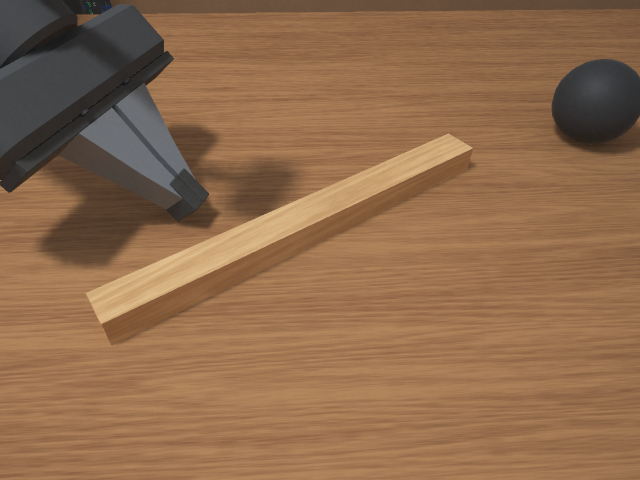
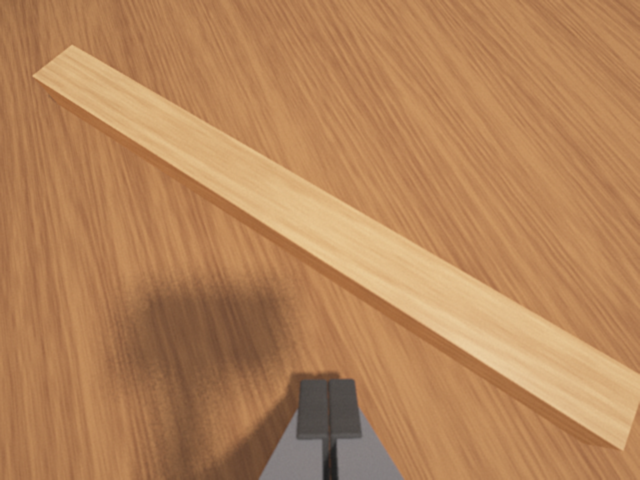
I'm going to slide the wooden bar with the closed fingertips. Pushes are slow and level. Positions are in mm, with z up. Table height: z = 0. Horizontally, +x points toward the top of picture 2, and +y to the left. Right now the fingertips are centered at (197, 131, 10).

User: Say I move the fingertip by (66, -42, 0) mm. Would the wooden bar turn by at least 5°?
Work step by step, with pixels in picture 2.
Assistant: The push goes from (328, 406) to (443, 202).
In picture 2, it goes mostly up.
The center of mass is at (283, 209).
The push's line passes right of the center of mass.
Pushing up, right of the center of mass, turns it counterclockwise.
Answer: Yes

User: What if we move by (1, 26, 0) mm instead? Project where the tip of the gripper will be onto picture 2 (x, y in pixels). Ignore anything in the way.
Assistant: (240, 403)
